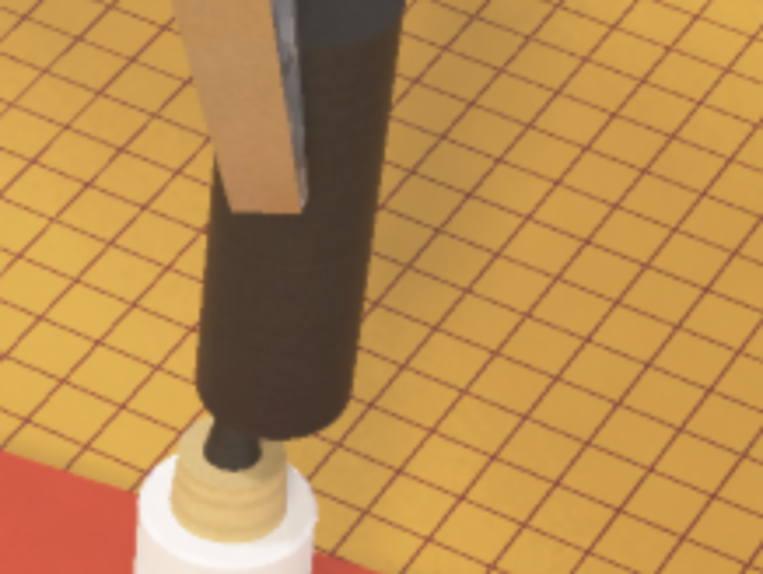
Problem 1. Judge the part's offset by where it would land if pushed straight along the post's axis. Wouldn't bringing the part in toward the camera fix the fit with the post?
Yes
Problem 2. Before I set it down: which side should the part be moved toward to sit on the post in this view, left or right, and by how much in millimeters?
Left, 4 millimeters
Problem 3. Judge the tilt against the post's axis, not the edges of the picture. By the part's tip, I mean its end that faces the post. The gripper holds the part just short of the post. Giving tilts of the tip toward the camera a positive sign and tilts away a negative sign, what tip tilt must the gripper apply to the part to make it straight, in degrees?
+6°
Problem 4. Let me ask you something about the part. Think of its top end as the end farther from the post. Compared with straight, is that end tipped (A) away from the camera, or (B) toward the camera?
B
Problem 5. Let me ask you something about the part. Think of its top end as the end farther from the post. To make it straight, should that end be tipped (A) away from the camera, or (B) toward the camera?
A
